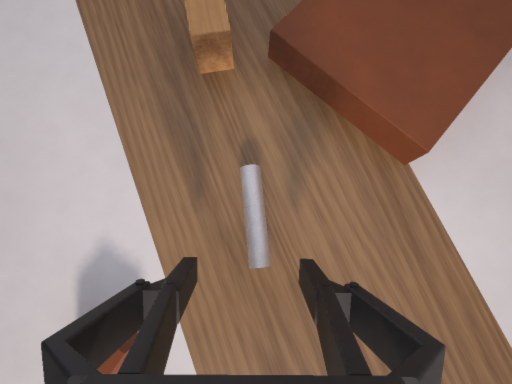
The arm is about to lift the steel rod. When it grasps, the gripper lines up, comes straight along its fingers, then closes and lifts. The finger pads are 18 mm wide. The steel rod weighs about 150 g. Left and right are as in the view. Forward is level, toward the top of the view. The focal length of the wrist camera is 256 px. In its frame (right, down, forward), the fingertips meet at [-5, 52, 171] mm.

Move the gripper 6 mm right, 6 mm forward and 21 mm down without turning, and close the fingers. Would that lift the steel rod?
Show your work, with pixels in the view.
Open fingertips: [210, 259] and [300, 261]
Their height above the table: 16 mm
Way in: clear.
The fingers overlap it by 2 mm from their tips.
They meet a corner or a slope.
That's too steep for friction to hold.
Answer: No.
